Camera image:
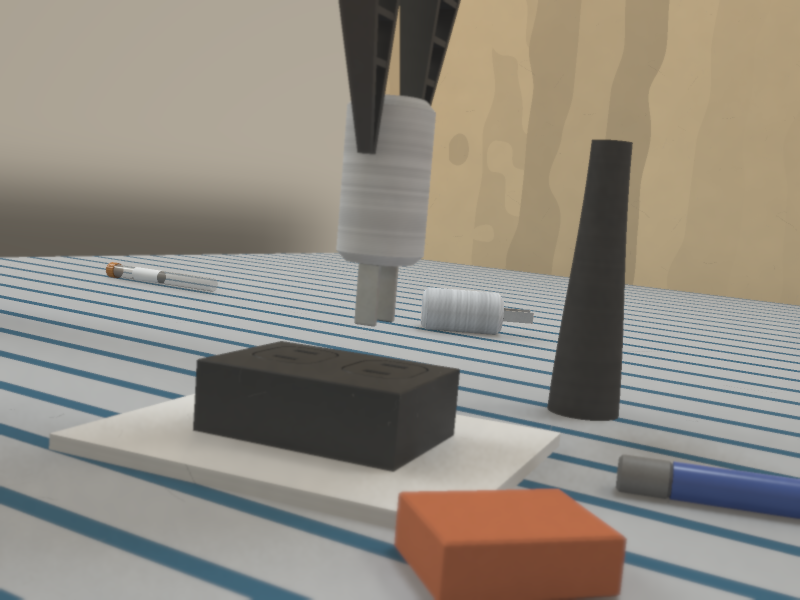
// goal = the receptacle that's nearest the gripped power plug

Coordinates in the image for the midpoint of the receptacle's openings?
(385, 369)
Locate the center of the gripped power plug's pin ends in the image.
(374, 323)
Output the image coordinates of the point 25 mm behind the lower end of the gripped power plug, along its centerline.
(381, 237)
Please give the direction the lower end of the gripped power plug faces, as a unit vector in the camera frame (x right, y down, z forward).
[-0.08, 0.99, 0.12]
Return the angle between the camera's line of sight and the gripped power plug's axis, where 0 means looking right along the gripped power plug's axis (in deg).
82 deg
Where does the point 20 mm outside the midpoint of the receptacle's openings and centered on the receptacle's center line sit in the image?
(391, 300)
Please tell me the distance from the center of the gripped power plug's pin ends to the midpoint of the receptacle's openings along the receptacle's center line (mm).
12.8 mm
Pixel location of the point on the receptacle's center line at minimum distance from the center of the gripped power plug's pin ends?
(389, 325)
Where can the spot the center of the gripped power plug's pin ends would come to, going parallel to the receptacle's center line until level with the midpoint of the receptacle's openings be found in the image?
(371, 366)
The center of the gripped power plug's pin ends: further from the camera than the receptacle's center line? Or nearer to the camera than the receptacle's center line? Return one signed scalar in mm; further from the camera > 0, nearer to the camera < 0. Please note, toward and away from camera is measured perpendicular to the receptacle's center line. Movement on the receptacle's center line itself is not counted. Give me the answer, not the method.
+2.3
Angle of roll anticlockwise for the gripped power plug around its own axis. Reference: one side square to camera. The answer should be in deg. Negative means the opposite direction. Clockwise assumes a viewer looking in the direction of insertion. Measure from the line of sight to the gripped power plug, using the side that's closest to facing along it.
-24
